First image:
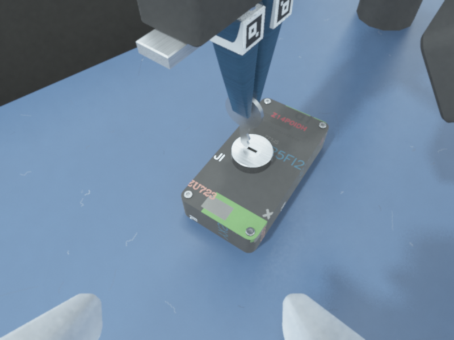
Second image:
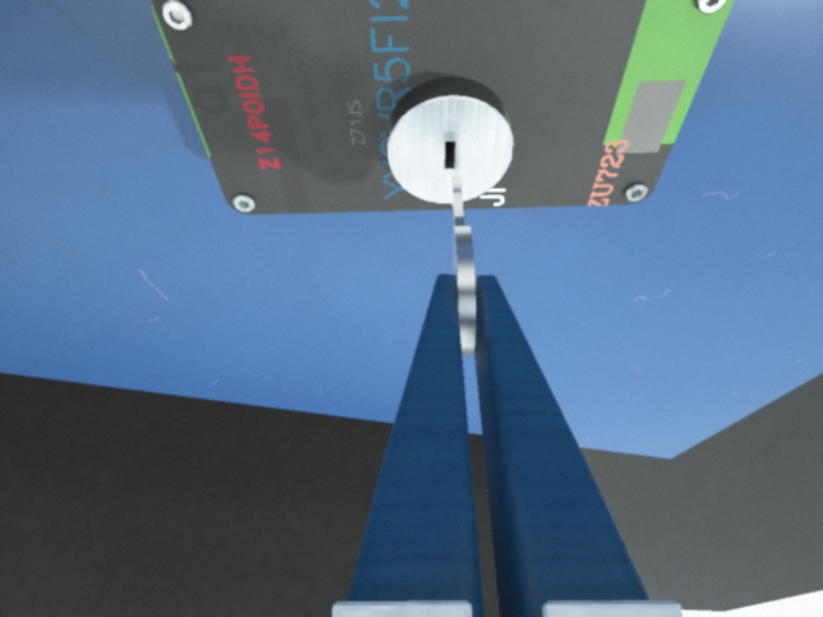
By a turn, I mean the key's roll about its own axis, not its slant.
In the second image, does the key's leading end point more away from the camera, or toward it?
away

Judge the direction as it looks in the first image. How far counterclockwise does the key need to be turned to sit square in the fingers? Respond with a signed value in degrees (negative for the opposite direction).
-6

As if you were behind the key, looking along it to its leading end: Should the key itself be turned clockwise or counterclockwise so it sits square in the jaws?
clockwise

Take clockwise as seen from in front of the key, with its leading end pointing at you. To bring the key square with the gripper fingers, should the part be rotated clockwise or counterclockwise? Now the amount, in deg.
counterclockwise, 6 degrees
